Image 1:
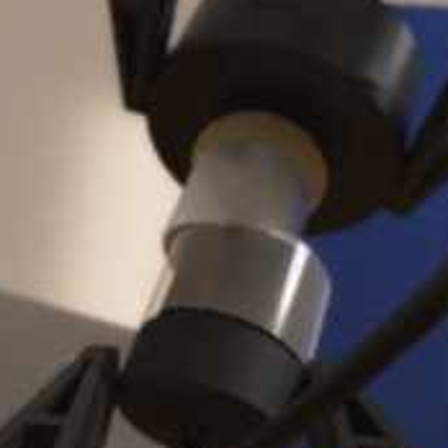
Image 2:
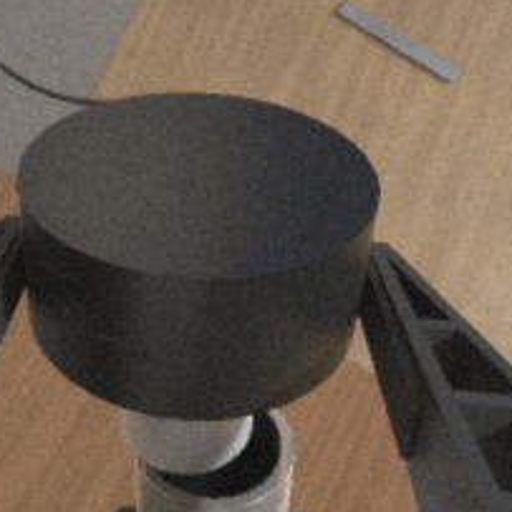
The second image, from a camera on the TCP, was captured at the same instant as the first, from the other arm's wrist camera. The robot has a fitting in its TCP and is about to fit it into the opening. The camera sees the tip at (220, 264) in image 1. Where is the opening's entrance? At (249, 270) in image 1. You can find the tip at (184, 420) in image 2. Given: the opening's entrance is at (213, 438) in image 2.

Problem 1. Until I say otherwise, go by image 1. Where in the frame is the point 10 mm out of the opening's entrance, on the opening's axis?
(262, 232)

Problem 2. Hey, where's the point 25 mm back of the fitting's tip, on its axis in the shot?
(256, 175)

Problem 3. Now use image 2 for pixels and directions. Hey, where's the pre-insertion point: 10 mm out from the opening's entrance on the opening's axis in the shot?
(214, 402)

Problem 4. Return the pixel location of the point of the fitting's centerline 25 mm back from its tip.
(189, 326)

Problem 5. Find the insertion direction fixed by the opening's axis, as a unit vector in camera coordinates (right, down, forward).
[0.01, 0.87, 0.49]

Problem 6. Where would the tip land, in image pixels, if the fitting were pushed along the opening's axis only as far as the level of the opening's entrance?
(184, 425)

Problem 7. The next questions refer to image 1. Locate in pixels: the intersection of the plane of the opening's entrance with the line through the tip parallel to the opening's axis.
(219, 269)

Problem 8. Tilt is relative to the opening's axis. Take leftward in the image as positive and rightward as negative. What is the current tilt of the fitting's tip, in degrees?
2°

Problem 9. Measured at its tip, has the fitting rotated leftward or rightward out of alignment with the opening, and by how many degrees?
Leftward, 2°

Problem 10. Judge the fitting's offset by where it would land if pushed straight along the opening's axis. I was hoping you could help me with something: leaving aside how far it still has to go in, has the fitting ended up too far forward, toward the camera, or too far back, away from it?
back
